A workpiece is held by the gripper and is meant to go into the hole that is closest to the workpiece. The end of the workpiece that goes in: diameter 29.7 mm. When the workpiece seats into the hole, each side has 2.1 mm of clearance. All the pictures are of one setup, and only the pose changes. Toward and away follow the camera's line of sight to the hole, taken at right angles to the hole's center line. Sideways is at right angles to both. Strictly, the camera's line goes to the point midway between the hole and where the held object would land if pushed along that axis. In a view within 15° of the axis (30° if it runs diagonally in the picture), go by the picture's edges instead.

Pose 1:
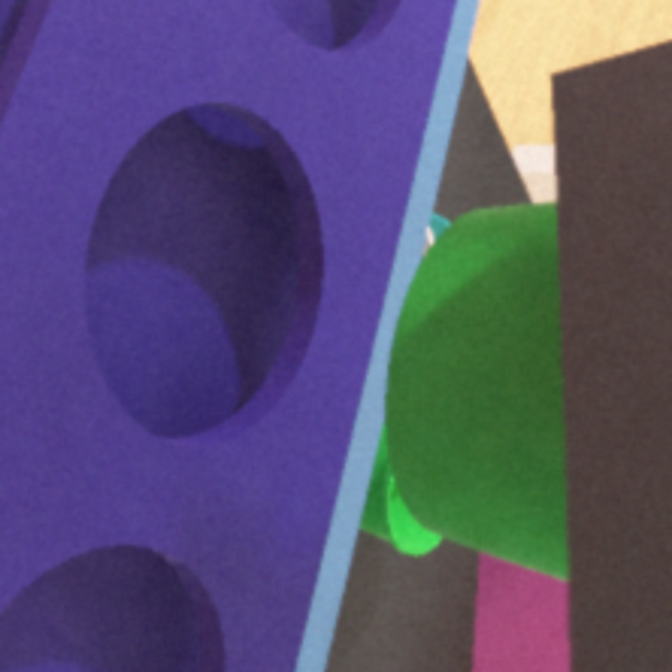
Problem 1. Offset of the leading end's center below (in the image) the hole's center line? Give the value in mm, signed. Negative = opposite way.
5.8

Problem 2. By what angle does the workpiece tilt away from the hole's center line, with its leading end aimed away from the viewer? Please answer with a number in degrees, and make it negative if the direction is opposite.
0

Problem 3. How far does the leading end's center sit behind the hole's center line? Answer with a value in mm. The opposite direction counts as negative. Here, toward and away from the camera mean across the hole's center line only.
7.1

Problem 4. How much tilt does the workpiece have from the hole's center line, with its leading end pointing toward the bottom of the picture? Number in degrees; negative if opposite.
0

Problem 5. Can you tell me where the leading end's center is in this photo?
[477, 374]

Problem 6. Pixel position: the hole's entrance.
[219, 276]

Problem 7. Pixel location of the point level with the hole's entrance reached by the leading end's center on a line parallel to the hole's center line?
[257, 340]

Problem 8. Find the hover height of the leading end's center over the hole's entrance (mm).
25.4

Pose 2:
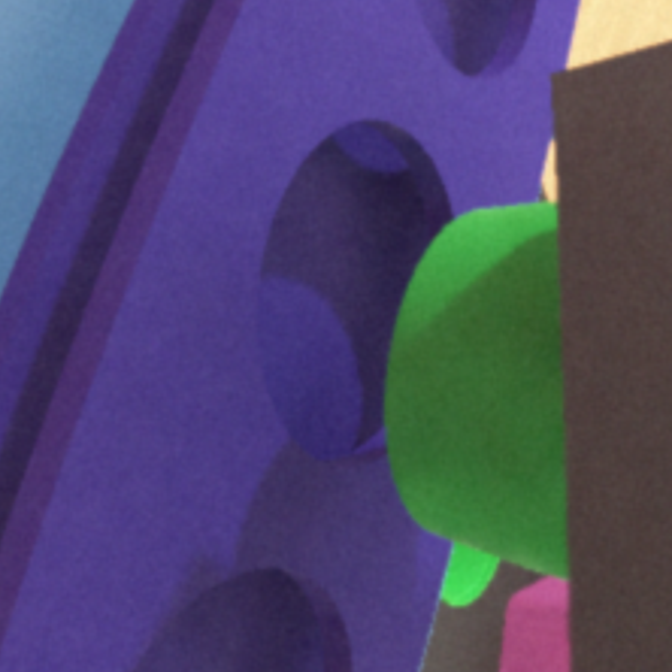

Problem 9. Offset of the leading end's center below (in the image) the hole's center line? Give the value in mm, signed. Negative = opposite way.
6.2

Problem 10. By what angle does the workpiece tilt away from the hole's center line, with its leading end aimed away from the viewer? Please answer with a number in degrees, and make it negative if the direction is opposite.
0

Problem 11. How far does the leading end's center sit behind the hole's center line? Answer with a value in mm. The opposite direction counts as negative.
-0.6

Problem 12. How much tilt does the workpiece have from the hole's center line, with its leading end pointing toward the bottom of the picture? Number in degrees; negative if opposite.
0

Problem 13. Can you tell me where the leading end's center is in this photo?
[477, 374]

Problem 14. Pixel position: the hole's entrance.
[373, 295]

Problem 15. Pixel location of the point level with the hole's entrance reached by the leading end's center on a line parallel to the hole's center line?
[361, 358]

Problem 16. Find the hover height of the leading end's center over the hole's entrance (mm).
12.4

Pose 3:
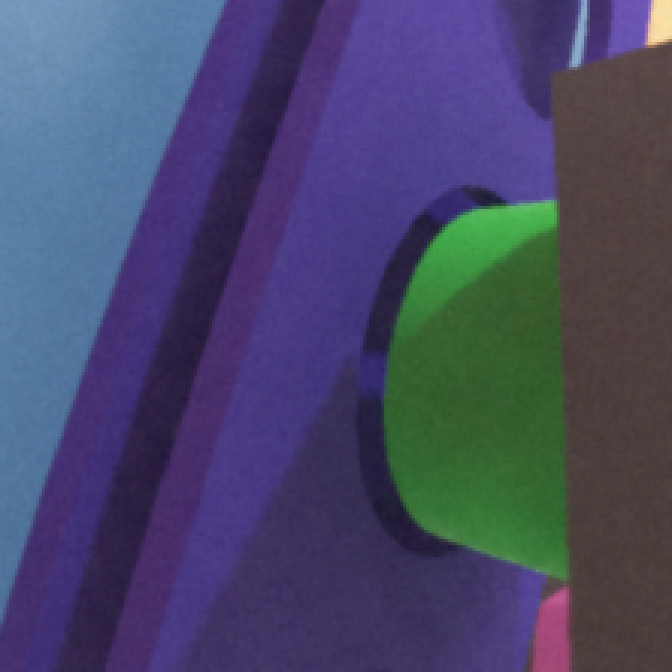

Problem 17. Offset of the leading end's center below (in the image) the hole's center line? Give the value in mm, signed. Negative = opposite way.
0.0

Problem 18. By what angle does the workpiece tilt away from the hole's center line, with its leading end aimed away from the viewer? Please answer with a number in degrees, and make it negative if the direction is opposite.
0

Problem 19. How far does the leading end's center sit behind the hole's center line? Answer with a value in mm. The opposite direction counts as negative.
0.0

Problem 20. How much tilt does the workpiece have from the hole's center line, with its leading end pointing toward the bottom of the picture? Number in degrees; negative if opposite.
0

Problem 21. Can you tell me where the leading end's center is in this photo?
[477, 374]

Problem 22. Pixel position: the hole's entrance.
[466, 373]

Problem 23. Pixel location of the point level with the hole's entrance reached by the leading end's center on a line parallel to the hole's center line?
[466, 373]

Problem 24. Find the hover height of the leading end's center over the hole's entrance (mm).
1.1

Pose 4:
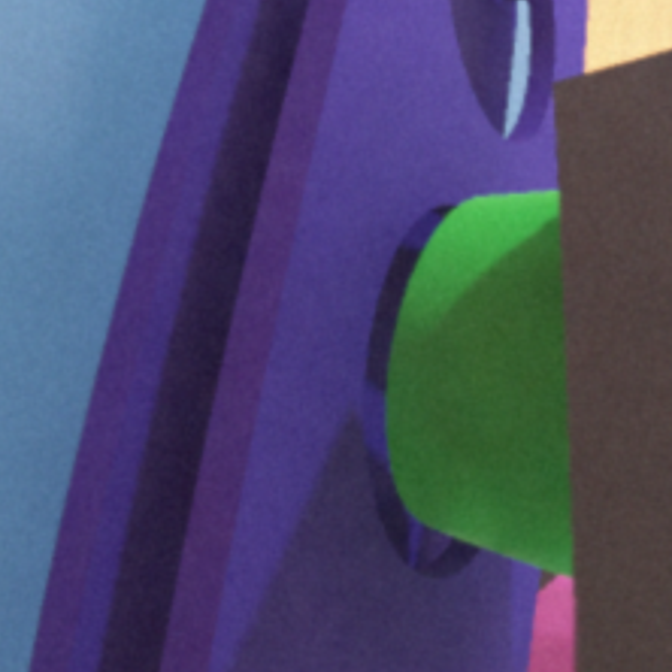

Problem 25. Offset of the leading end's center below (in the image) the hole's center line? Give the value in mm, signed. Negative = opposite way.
-2.5

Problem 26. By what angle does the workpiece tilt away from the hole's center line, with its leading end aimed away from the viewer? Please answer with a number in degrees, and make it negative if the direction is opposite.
2

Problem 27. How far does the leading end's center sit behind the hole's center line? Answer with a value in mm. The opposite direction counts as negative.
-1.3

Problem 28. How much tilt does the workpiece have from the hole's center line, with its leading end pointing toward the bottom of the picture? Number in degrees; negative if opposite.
-7

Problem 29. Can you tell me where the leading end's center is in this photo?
[472, 364]

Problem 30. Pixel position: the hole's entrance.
[456, 392]

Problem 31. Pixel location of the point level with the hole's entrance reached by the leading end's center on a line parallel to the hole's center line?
[451, 363]

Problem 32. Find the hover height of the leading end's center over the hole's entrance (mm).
2.1

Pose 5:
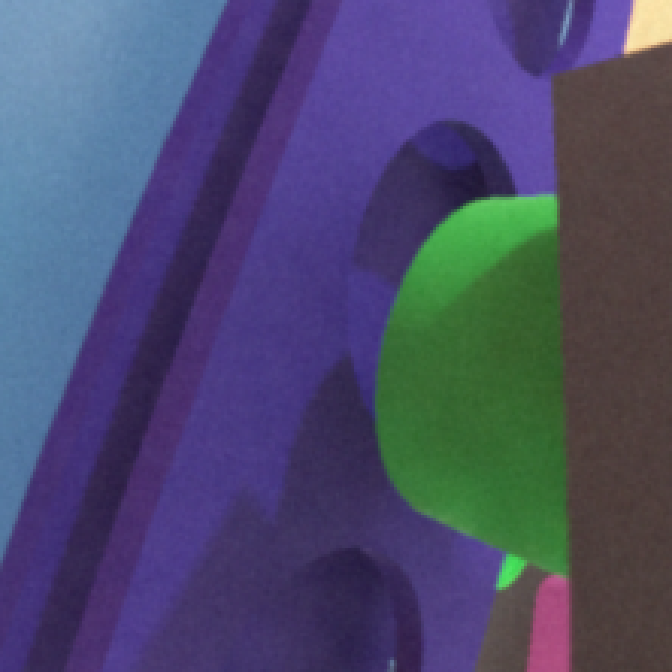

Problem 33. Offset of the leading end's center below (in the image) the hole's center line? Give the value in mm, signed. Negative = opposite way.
6.7

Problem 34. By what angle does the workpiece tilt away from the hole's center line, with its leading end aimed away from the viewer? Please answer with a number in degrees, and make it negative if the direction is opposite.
3

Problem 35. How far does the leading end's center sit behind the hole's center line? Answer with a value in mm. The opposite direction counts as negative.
-6.9

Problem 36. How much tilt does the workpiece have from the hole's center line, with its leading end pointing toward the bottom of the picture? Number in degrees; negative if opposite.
-3

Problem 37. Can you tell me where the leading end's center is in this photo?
[479, 360]

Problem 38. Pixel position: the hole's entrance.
[449, 286]

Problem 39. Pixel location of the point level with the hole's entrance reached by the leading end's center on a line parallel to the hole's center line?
[403, 349]

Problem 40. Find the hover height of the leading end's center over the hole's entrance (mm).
8.2

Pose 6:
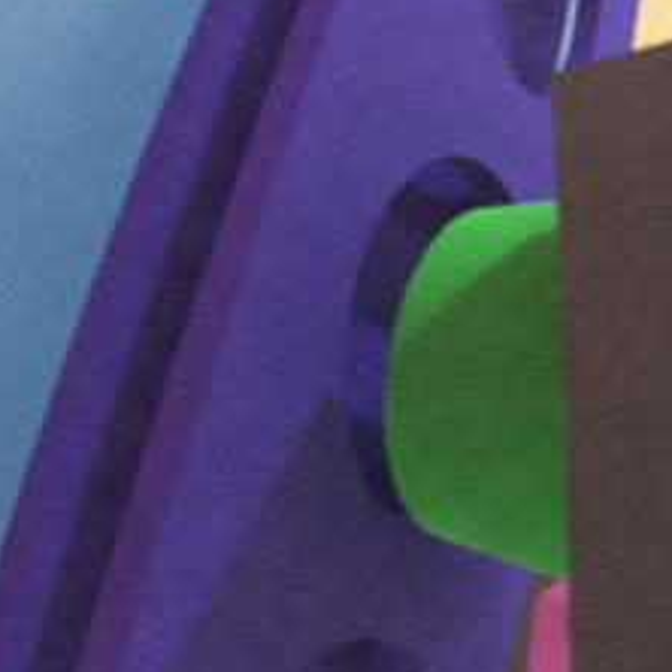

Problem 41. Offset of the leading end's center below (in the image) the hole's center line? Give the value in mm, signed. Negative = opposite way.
2.7

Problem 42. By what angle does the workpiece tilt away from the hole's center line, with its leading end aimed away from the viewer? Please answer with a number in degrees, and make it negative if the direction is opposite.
0

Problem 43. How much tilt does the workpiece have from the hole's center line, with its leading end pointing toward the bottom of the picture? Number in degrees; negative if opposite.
0

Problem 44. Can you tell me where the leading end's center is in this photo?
[477, 374]

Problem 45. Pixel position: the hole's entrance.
[454, 341]

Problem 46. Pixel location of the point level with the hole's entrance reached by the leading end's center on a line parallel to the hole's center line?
[451, 371]

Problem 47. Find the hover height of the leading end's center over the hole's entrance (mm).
2.7
